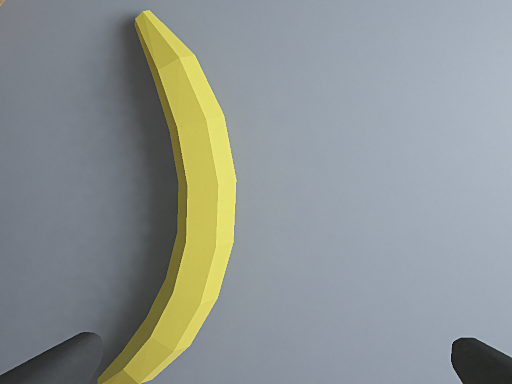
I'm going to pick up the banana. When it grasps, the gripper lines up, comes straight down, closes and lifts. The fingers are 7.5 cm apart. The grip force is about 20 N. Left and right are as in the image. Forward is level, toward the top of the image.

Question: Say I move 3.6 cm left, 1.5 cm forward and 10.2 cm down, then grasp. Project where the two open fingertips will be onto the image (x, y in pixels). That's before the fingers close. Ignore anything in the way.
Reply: (116, 193) and (277, 193)

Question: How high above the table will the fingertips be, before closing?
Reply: 0.6 cm

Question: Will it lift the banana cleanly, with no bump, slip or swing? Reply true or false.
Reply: true

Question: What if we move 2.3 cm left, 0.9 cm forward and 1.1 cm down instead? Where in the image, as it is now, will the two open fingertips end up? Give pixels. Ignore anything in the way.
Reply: (26, 286) and (335, 289)

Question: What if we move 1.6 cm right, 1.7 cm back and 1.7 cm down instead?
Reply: (191, 368) and (478, 373)
